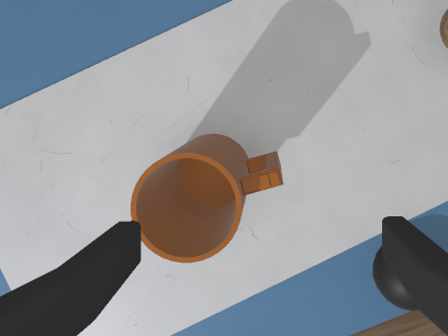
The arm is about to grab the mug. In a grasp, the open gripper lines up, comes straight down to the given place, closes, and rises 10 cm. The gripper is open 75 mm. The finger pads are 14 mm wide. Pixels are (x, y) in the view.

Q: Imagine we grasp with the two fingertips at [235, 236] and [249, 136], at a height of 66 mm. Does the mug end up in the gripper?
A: Yes
